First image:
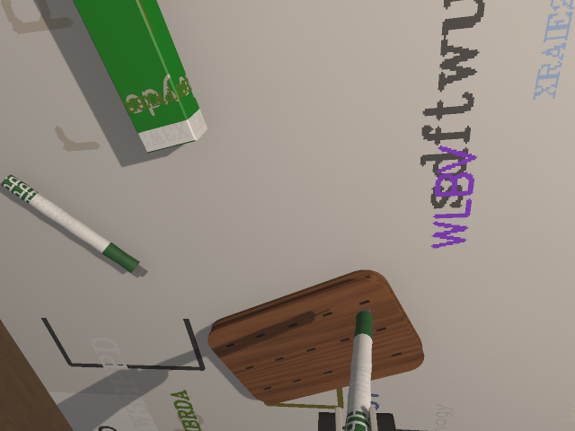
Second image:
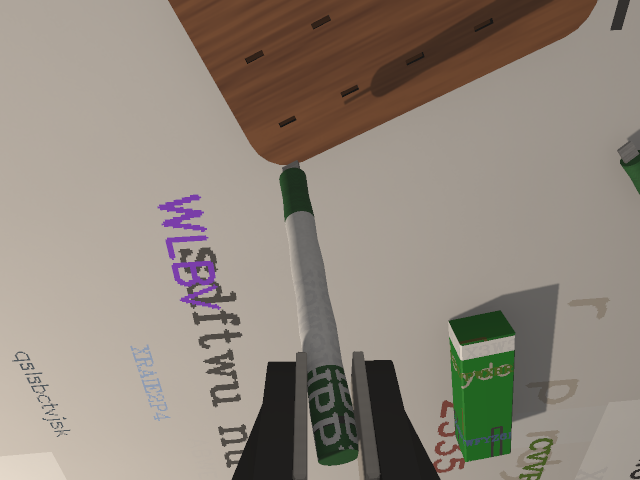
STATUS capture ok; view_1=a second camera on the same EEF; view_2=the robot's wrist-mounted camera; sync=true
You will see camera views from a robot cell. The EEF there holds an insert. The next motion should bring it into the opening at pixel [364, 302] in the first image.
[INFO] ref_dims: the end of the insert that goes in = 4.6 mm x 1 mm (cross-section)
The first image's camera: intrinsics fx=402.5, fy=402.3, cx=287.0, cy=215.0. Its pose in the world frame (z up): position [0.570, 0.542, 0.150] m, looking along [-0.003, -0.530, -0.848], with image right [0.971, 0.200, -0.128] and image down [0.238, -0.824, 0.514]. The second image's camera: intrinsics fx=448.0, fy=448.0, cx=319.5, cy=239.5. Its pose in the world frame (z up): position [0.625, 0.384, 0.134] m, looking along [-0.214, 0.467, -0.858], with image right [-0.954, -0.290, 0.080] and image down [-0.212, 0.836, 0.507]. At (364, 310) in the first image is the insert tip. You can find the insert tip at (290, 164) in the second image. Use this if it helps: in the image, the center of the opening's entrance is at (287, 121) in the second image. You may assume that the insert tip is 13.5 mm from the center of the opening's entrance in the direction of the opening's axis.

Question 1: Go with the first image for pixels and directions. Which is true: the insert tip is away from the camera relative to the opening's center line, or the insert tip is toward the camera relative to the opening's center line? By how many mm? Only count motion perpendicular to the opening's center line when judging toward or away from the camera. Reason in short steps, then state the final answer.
The first image: tip at (364, 310), opening at (364, 302)
The second image: tip at (290, 164), opening at (287, 121)
Let g be the gap along the axis, d the offset away from the first image's camera, and s the offset to the right in the first image
s ≈ 0.0 mm
In the first image it looks 3.5 mm out along the axis: 0.68 g + 0.73 d = 3.5
In the second image it looks 11.1 mm out along the axis: 0.27 g - 0.96 d + 0.01 s = 11.1
Solving: g = 13.5 mm, d = -7.8 mm
Answer: toward, 7.8 mm

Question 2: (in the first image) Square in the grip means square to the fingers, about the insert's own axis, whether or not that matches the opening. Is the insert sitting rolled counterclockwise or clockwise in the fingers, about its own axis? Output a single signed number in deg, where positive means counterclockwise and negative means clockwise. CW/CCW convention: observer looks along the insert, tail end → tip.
+27

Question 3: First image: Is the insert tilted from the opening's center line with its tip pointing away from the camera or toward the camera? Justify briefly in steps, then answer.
Tip at (364, 310)
50 mm back along its center line: (359, 392)
If it were straight, that would be at (370, 422)
The difference has a component of 24.7 px toward the camera
At about 1.97 px/mm, that's 24.7 / 1.97 = 12.5 mm
Its tail end leans asin(12.5 / 50) = 14° that way, so its tip points away from the camera
Answer: away

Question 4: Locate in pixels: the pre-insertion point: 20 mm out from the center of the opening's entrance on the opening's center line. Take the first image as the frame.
(365, 335)

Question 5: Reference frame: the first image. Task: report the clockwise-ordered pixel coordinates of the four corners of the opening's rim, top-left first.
(358, 303), (368, 299), (370, 301), (359, 305)

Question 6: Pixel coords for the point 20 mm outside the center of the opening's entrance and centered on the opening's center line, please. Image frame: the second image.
(288, 144)

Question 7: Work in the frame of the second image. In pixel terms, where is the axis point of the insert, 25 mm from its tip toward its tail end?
(301, 229)

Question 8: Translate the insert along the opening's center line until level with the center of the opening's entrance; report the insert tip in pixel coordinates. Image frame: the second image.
(289, 148)

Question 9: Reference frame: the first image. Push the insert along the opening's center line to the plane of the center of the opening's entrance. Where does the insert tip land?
(363, 289)

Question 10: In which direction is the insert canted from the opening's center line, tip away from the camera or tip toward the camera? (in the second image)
toward

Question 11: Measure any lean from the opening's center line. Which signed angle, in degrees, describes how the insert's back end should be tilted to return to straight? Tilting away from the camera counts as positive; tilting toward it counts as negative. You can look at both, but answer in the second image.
-15°
